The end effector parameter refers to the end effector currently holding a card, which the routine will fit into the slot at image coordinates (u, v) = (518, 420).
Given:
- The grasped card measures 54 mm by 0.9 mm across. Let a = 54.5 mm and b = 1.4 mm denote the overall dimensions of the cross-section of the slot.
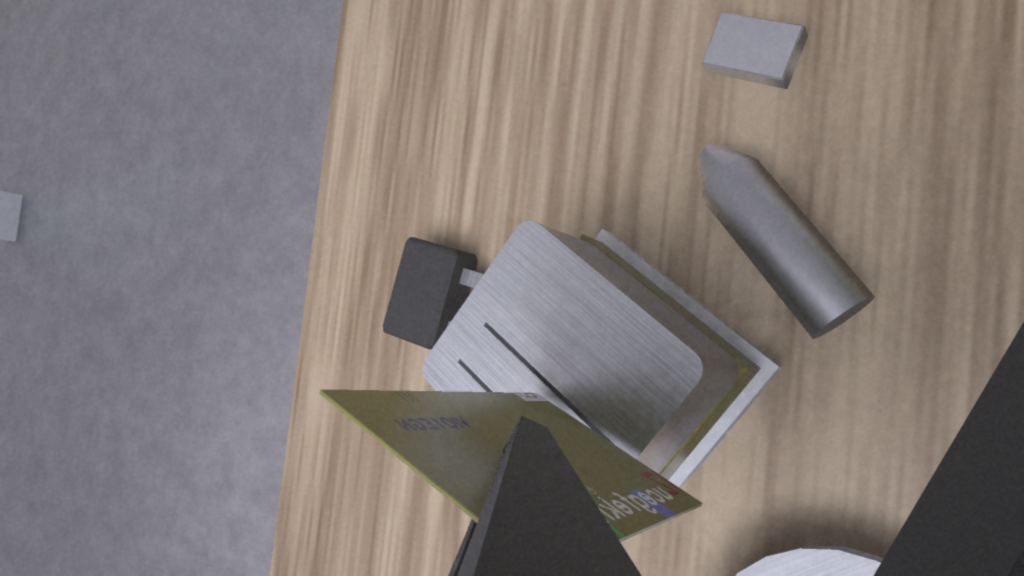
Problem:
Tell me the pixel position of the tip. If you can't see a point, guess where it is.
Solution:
[613, 445]
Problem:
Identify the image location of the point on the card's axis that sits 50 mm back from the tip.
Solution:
[523, 458]
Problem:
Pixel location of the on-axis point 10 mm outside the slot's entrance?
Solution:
[500, 422]
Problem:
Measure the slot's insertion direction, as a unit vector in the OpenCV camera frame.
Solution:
[0.49, 0.10, 0.87]
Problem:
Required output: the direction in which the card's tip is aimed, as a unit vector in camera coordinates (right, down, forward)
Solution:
[0.49, 0.13, 0.86]
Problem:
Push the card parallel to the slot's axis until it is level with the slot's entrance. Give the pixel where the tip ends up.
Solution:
[617, 444]
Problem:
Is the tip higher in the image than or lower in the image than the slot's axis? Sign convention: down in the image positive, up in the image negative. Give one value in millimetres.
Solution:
10.5
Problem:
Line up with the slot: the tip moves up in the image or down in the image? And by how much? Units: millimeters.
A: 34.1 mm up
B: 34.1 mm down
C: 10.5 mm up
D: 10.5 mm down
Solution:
C
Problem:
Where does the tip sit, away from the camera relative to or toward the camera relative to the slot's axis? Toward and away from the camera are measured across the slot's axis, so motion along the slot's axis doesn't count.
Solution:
toward
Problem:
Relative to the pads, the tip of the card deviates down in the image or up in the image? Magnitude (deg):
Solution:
down, 1°
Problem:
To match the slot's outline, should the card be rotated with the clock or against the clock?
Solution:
with
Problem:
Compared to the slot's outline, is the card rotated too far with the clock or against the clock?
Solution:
against
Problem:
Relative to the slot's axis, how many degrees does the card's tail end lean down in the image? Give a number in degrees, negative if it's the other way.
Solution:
-1
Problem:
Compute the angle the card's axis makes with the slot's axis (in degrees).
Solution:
1°
